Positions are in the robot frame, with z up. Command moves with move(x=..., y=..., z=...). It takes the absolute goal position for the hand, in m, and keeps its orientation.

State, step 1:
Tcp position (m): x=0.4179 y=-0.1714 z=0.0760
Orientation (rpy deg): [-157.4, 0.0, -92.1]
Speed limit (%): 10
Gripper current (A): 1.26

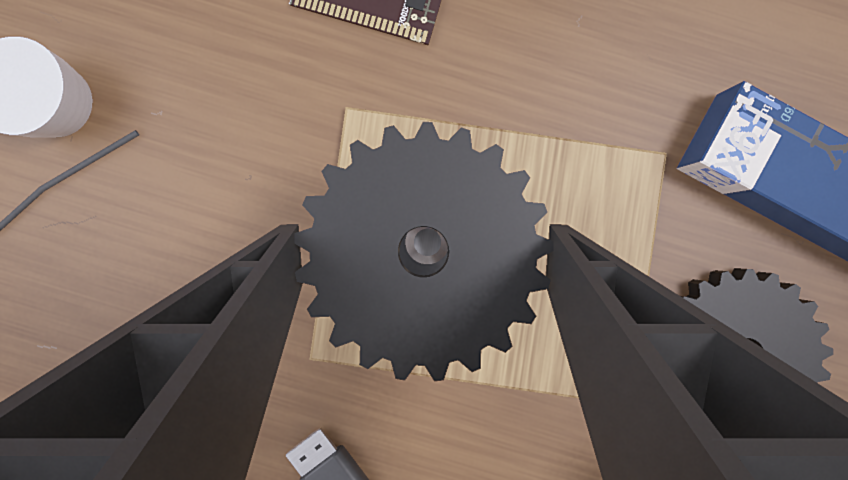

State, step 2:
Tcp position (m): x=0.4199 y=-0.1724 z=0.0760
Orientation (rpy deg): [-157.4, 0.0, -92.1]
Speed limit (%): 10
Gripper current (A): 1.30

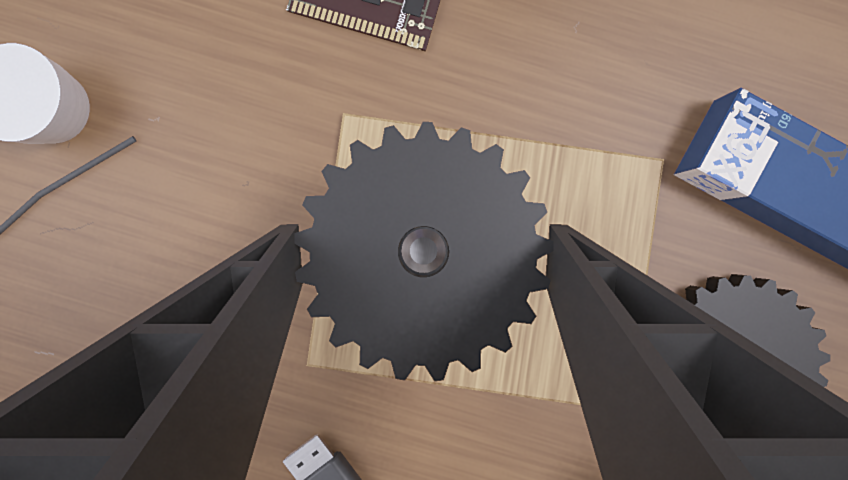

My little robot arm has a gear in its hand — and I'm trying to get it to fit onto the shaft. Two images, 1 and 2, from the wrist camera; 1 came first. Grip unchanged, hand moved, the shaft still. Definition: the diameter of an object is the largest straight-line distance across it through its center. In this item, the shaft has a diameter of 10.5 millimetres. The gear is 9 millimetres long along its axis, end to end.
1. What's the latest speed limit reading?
10%

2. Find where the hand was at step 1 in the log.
x=0.4179 y=-0.1714 z=0.0760

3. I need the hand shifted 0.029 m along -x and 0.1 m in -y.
move(x=0.3909, y=-0.2724, z=0.0760)
